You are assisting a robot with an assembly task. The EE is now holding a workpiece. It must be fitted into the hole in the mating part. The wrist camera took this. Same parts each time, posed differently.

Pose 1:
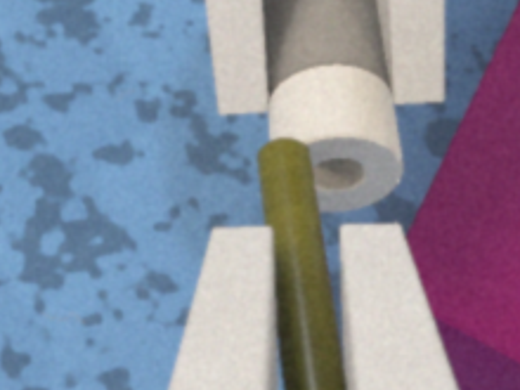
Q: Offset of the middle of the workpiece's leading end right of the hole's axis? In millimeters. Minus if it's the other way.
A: -7.2

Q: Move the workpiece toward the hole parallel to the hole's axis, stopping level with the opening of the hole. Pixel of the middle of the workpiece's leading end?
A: x=282, y=146

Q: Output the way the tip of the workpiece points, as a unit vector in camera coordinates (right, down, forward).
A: [-0.09, -0.69, 0.72]

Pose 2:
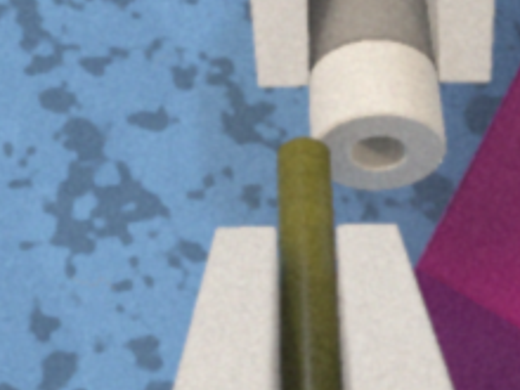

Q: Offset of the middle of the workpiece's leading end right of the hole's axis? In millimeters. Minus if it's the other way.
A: -10.1

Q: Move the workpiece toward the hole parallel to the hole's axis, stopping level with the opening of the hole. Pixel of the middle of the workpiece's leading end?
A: x=303, y=146

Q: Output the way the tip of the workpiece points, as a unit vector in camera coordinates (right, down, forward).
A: [0.01, -0.69, 0.73]

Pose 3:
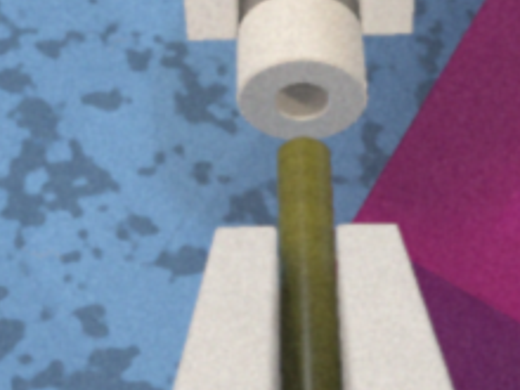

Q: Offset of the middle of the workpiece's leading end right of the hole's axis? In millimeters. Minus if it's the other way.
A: 0.0

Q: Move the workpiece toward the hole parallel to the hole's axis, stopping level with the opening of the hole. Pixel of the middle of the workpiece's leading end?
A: x=301, y=101

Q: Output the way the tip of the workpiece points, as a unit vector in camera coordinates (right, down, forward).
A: [0.01, -0.69, 0.73]

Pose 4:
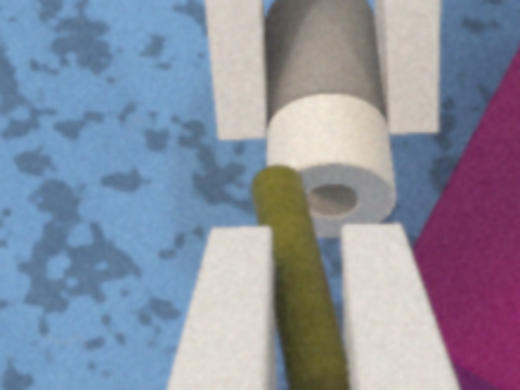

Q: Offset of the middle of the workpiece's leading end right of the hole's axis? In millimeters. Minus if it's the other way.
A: -7.8

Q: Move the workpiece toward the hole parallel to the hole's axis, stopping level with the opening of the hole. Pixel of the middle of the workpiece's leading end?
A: x=275, y=173

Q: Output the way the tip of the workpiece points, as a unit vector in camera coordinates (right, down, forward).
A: [-0.11, -0.45, 0.89]

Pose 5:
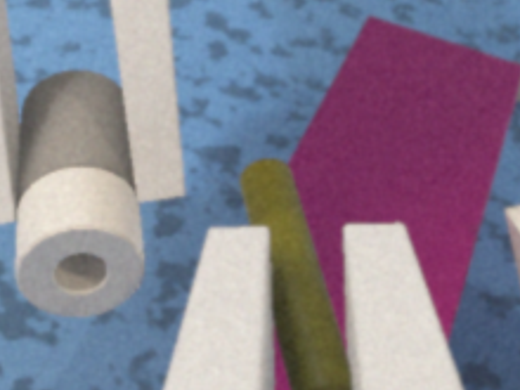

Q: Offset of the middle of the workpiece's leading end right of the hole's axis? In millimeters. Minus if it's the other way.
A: 27.1

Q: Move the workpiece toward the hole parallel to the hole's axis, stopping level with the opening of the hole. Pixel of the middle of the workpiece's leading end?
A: x=263, y=170

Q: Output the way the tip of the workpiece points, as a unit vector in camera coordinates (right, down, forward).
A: [-0.17, -0.51, 0.85]

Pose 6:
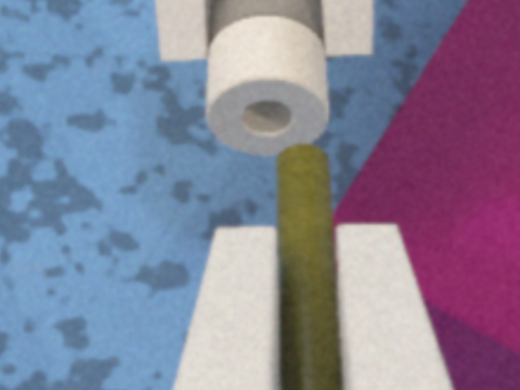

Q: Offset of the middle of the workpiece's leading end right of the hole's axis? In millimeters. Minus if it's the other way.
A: 4.9

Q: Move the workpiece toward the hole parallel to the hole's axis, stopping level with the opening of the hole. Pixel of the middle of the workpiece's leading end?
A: x=299, y=86

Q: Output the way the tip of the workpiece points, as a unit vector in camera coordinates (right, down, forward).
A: [0.01, -0.63, 0.78]

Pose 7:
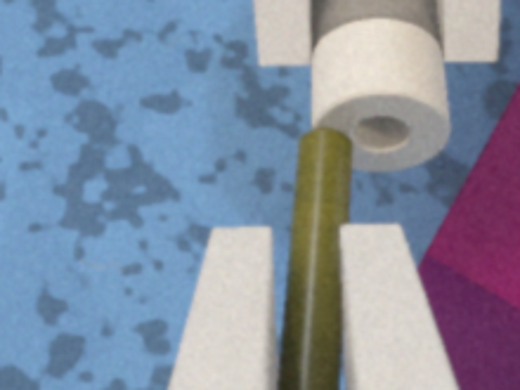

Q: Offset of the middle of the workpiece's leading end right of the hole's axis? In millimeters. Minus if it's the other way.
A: -7.2

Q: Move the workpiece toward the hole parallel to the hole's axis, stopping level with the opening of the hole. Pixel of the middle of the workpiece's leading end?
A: x=326, y=134

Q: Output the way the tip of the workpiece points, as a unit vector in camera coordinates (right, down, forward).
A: [0.11, -0.77, 0.62]

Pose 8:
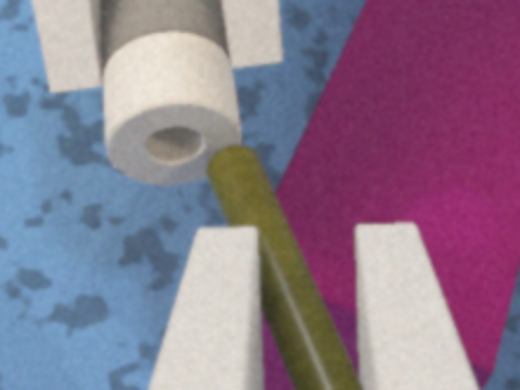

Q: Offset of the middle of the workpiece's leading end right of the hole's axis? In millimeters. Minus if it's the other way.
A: 7.0

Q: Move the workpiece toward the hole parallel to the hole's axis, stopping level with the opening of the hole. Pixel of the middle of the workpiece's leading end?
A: x=227, y=146

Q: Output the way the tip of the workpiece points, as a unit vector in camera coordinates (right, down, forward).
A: [-0.34, -0.64, 0.69]
